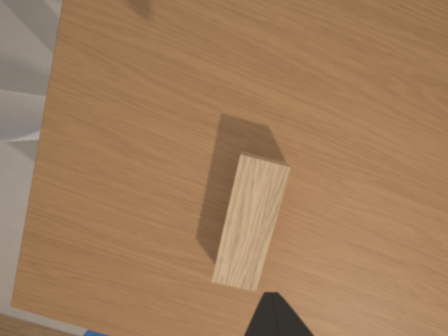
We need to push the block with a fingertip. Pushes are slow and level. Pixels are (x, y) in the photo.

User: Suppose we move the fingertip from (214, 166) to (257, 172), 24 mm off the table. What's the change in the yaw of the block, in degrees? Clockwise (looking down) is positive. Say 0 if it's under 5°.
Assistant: 19
